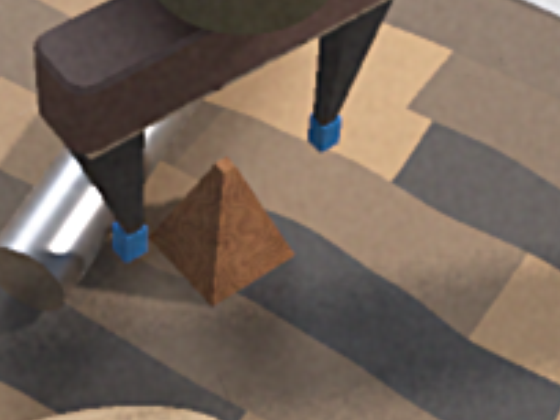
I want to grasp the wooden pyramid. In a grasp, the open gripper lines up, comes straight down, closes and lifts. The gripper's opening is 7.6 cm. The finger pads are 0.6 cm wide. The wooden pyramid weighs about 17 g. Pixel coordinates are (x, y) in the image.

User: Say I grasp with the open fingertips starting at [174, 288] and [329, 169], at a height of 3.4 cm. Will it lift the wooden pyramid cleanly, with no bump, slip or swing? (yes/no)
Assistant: no
